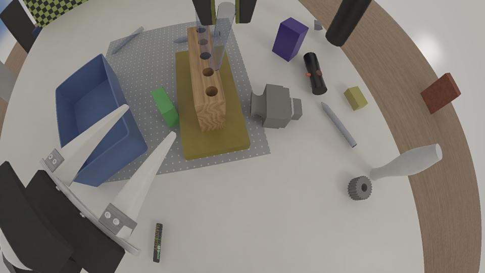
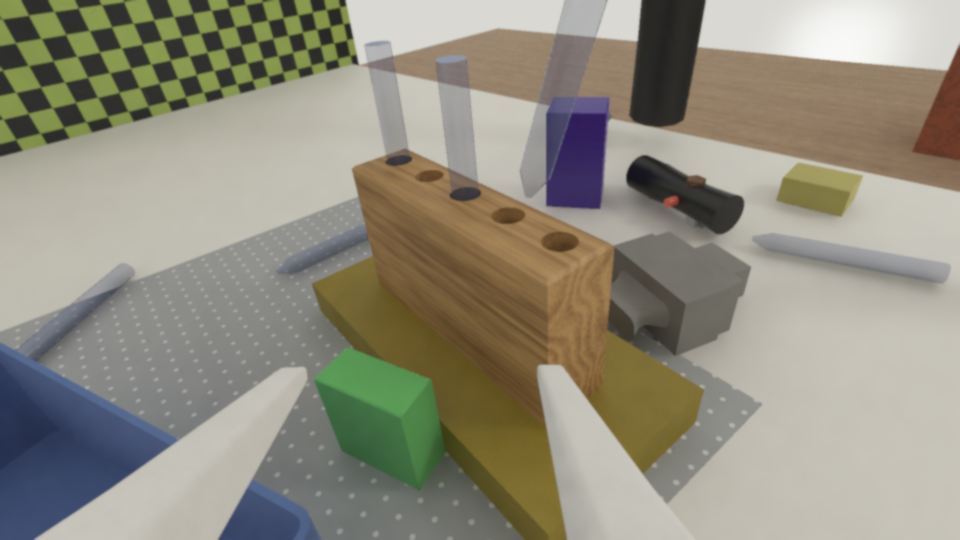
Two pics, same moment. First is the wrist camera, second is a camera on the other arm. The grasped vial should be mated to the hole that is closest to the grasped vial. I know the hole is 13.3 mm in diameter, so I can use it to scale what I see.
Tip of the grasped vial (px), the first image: x=214, y=70
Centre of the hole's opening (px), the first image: x=208, y=72
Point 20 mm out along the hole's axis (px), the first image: x=207, y=59
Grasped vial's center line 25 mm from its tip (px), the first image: x=216, y=59
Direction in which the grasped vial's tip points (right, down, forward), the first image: [-0.22, 0.07, 0.97]
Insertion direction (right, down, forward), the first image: [-0.10, 0.35, 0.93]
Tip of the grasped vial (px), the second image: x=528, y=195
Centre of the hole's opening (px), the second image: x=508, y=215
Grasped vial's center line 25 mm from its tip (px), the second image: x=545, y=137
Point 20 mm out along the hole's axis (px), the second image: x=505, y=166
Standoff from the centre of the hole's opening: 7.8 mm
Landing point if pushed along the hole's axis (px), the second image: x=529, y=214
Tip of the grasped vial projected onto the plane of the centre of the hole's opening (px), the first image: x=214, y=74
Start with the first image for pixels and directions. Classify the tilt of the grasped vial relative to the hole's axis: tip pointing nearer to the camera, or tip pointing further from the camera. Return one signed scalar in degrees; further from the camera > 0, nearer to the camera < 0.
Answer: 17
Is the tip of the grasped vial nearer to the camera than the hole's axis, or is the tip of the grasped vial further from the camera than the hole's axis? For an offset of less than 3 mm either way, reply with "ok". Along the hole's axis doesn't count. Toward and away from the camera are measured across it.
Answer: Nearer
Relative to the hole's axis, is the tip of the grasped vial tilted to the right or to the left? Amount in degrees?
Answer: Left, 5 degrees
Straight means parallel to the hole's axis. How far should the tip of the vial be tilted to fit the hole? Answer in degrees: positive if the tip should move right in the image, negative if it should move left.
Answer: +5°
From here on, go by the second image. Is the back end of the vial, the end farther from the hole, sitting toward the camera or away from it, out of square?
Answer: Toward the camera
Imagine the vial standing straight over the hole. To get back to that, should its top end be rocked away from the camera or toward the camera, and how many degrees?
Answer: Away from the camera, 11 degrees.
